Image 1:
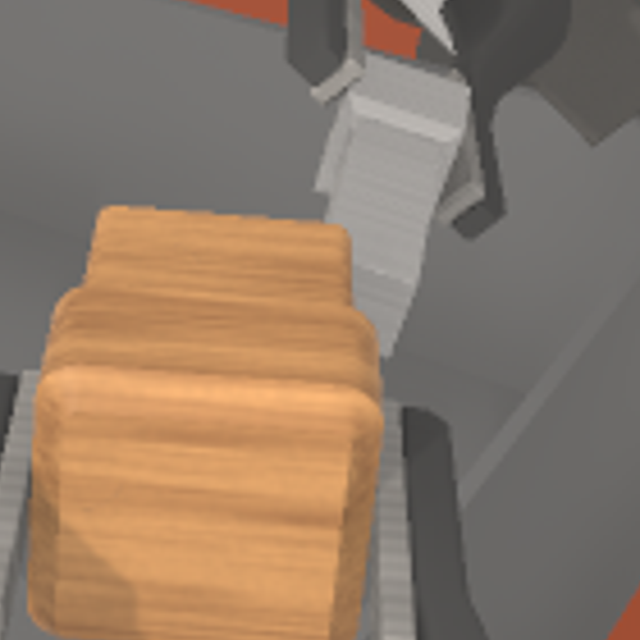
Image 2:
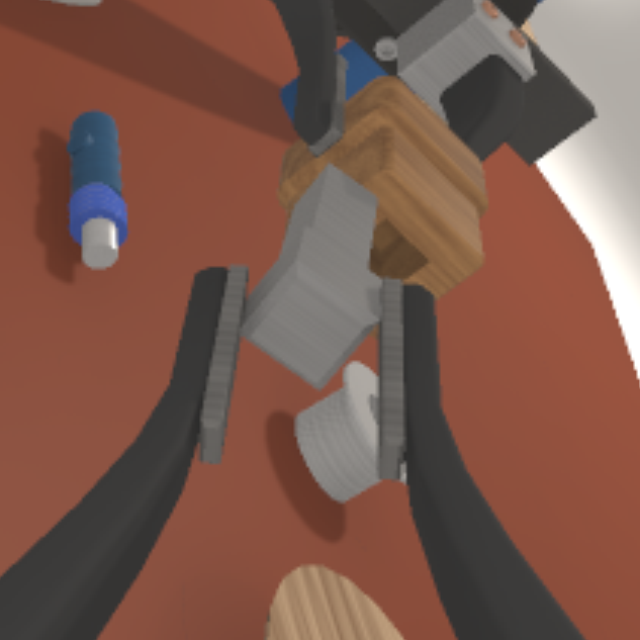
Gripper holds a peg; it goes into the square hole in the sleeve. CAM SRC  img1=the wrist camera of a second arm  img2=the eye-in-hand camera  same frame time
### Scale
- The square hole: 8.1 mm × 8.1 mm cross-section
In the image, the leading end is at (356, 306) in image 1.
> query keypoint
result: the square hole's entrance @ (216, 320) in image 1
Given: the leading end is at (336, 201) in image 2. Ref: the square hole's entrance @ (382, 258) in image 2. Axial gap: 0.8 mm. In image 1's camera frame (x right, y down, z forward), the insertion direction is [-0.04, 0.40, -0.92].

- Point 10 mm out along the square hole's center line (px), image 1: (222, 248)
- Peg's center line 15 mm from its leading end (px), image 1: (379, 199)
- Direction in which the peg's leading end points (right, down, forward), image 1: [-0.18, 0.42, -0.89]
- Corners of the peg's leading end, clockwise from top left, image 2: (329, 162), (378, 197), (342, 240), (294, 205)
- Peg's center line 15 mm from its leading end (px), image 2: (323, 260)
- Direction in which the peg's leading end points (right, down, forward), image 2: [0.12, -0.26, 0.96]
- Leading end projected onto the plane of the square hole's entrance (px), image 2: (336, 197)
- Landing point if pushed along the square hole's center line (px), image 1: (356, 312)
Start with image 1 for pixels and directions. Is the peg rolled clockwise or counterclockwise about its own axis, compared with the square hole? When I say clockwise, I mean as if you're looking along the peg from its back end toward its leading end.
Counterclockwise
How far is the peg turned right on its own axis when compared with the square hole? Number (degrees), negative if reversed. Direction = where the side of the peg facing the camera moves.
11
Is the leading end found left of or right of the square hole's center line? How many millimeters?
10.1 mm right
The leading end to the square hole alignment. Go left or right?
Left
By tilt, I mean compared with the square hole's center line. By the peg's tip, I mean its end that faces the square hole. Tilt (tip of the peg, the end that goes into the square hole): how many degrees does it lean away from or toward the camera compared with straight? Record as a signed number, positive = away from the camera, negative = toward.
2°
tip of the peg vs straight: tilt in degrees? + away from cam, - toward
+2°
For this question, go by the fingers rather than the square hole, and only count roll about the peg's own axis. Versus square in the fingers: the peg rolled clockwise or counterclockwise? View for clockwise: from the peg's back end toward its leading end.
Clockwise
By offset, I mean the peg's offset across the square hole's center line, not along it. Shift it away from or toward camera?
Away
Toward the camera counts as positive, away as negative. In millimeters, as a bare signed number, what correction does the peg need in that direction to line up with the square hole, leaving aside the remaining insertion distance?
-1.0
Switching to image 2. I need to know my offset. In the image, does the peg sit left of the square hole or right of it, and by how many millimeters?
Left of it, 5.7 mm
